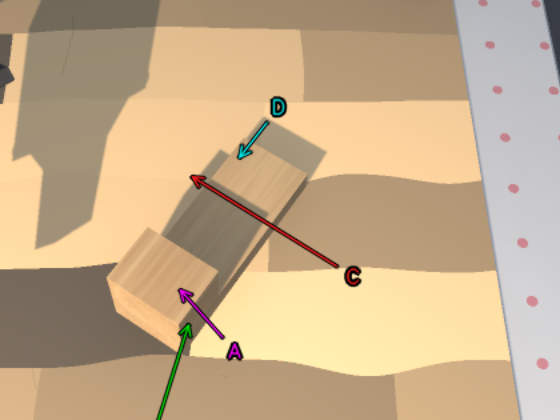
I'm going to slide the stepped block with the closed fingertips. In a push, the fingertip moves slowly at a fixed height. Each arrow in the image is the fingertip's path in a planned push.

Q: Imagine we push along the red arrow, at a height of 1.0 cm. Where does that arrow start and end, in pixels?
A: From (336, 266) to (192, 177)

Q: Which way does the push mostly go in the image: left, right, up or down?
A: left

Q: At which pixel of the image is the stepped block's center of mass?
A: (197, 256)

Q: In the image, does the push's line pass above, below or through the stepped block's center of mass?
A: Above it

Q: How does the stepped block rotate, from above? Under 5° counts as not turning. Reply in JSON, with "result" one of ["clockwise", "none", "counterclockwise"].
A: {"result": "counterclockwise"}
